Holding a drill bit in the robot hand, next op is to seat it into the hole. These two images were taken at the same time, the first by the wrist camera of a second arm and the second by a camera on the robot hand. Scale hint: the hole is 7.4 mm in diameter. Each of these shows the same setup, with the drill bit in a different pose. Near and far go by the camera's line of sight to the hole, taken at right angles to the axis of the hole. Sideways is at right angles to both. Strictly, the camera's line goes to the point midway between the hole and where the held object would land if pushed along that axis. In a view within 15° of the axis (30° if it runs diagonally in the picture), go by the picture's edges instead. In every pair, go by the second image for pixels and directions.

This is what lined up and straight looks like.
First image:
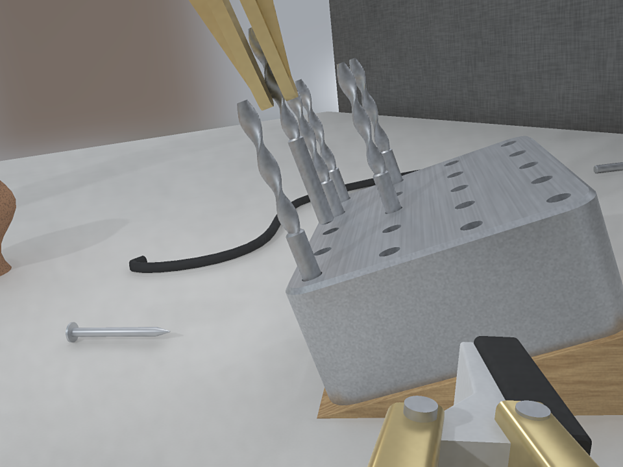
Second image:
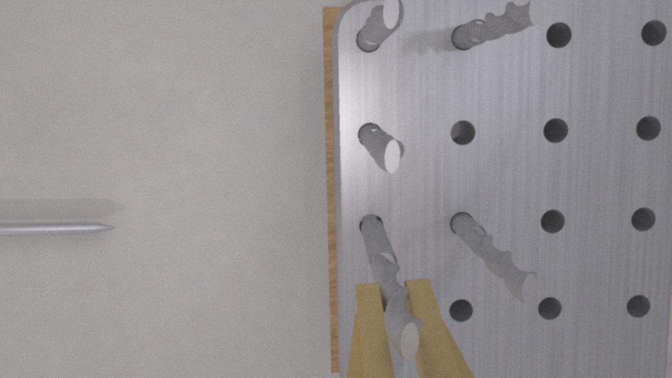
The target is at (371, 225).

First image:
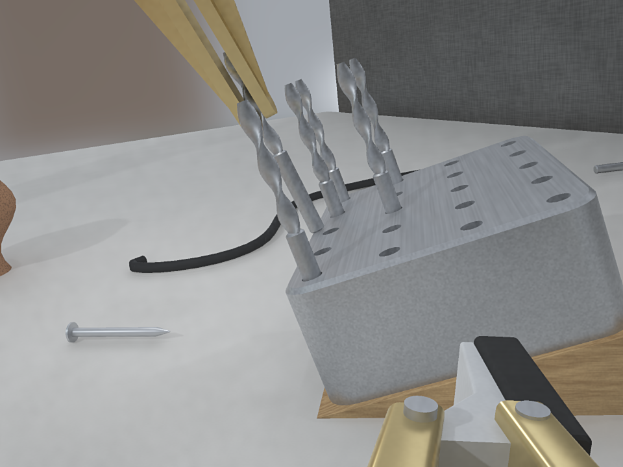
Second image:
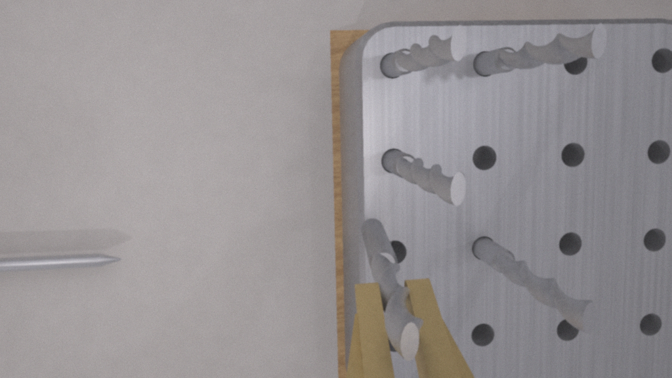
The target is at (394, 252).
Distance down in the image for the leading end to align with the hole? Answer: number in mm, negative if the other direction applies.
7.4
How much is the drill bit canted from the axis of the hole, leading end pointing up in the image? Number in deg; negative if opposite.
1.3
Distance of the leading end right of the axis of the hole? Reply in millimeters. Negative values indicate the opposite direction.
-6.9
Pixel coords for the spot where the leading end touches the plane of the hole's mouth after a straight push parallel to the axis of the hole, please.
(372, 228)

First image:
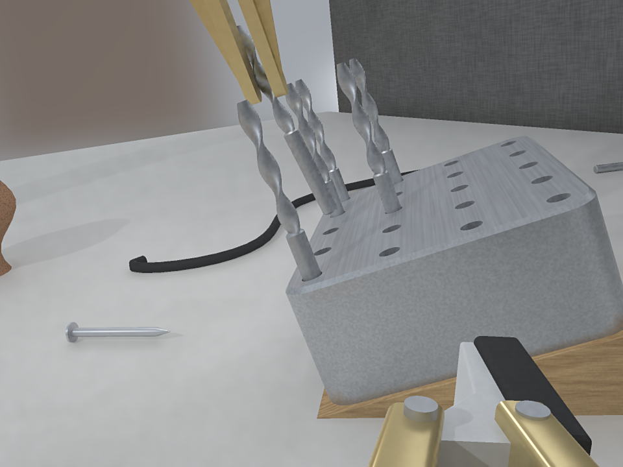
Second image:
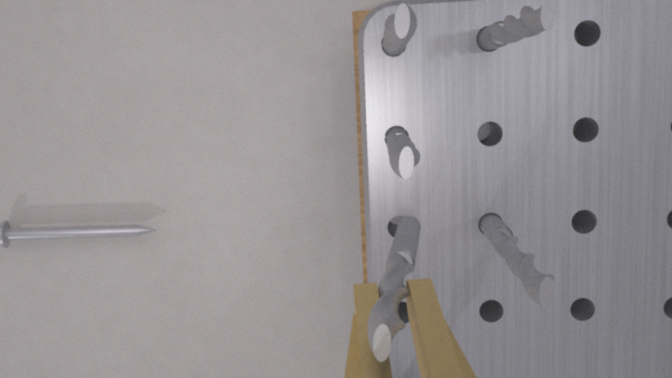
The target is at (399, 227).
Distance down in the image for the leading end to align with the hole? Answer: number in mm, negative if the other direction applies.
2.1
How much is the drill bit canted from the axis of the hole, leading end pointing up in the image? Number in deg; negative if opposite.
0.6
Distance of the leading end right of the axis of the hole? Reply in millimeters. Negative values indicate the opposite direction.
2.6
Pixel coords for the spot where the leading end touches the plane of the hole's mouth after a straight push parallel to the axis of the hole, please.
(408, 220)

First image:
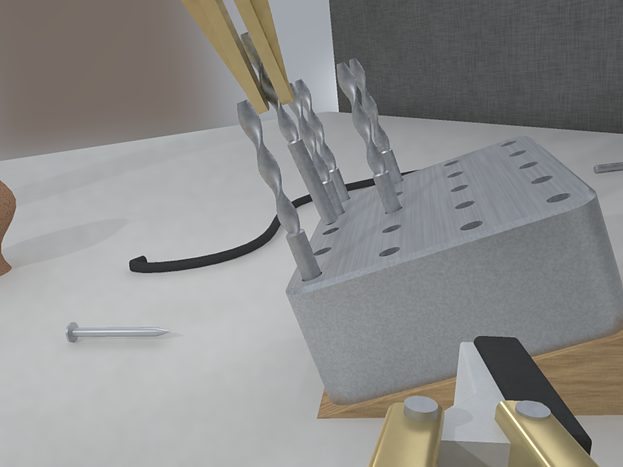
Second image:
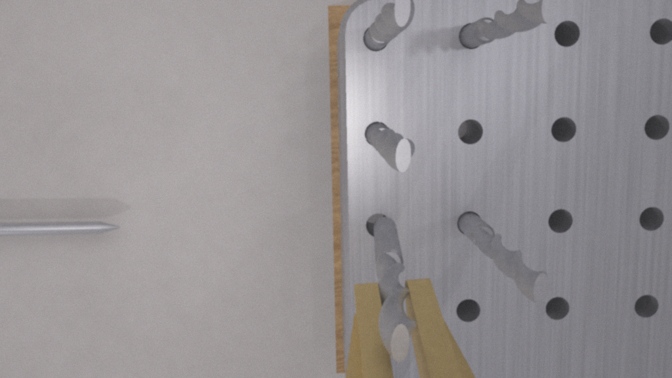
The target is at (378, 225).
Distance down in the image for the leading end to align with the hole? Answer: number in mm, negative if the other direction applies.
0.2
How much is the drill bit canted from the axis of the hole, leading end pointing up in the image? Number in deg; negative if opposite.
0.5
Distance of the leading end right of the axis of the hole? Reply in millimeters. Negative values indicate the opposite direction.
1.7
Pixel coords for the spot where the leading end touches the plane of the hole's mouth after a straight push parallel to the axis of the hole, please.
(383, 224)

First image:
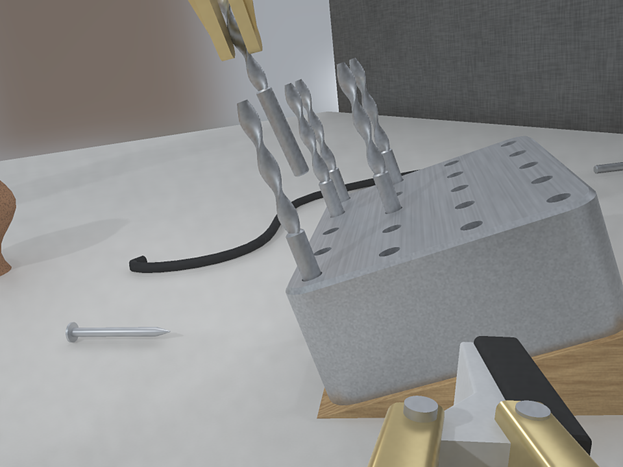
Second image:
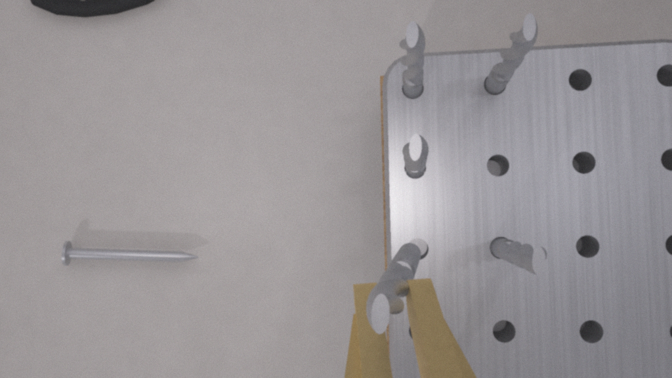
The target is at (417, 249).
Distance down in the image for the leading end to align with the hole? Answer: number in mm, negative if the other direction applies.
-0.1
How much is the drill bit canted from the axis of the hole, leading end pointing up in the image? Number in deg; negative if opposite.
3.5
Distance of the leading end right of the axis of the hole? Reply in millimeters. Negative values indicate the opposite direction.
-2.4
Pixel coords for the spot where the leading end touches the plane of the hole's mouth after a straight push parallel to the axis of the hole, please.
(410, 249)

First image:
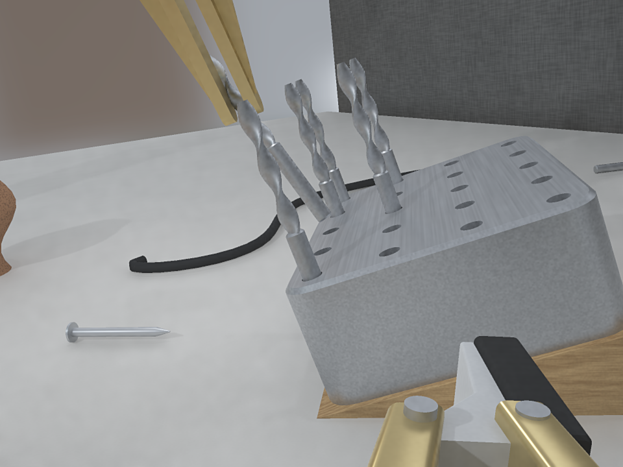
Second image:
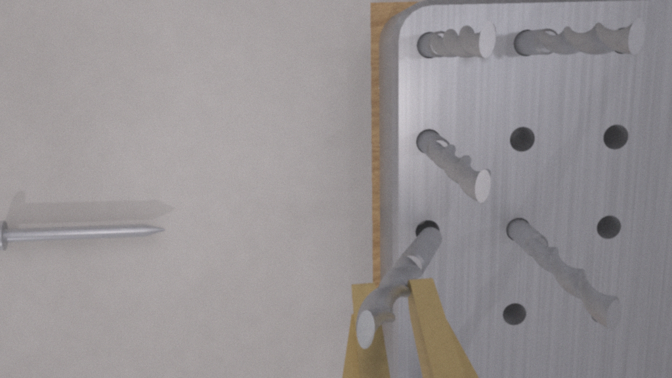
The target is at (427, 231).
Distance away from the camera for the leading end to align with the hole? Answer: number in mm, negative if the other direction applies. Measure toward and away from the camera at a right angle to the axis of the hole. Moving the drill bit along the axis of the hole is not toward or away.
-0.1
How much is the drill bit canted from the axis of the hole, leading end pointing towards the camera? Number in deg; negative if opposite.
-14.2
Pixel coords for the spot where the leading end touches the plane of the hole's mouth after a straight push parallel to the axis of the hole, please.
(427, 232)
